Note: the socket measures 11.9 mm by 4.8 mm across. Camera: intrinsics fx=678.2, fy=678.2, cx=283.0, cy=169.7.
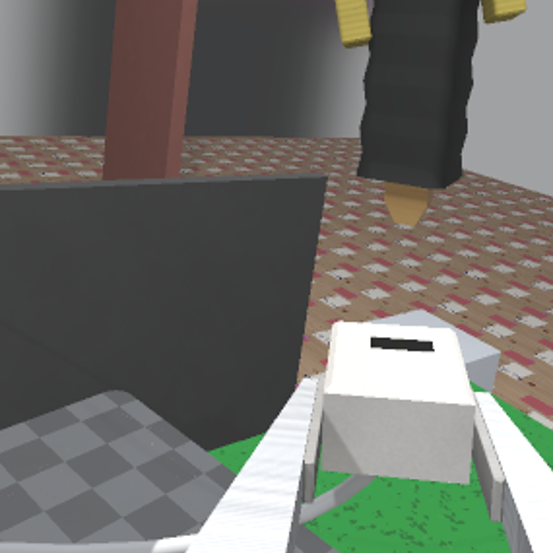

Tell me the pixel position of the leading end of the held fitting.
[405, 223]

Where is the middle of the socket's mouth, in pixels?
[401, 344]

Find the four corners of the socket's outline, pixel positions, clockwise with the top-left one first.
[370, 336], [432, 341], [434, 352], [370, 348]

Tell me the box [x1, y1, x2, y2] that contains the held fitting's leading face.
[394, 221, 416, 226]

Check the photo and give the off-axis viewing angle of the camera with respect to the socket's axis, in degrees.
64 degrees

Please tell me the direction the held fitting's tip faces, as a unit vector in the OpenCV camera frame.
[-0.05, 0.98, 0.21]

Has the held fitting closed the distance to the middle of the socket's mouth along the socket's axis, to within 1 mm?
no

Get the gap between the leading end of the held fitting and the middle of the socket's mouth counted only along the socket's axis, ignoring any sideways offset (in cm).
1.4 cm

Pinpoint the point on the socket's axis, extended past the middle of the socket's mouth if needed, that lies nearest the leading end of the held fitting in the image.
[405, 277]

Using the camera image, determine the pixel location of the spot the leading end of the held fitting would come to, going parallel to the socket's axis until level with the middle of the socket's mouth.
[402, 277]

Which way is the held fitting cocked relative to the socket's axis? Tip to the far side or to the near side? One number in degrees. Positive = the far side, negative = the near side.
0

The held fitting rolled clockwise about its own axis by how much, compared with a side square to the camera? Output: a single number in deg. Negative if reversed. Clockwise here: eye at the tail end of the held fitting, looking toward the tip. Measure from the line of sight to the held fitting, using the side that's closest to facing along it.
18

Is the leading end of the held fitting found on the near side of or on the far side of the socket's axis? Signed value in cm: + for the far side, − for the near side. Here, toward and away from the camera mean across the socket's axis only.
3.6

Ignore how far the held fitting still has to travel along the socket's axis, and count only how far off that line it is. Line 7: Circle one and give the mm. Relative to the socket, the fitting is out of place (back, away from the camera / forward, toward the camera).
Back, away from the camera, 36 mm

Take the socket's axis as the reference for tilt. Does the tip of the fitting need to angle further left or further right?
Further right

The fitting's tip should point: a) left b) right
b

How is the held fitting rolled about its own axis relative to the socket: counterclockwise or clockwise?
clockwise
